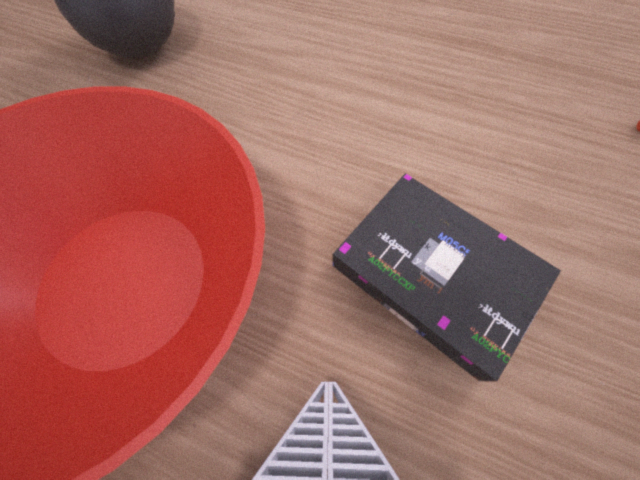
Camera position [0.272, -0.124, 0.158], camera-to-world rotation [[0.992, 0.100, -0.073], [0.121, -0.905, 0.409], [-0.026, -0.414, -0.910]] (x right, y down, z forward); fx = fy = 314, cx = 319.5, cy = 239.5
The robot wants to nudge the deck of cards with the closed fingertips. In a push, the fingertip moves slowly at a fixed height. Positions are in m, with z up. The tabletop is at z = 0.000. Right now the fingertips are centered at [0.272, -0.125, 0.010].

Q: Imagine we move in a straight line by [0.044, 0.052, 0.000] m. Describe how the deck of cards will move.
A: It slides along with almost no turn.

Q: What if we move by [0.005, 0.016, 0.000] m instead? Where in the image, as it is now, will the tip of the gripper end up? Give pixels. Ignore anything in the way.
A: [344, 347]

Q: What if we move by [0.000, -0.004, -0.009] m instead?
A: [327, 394]
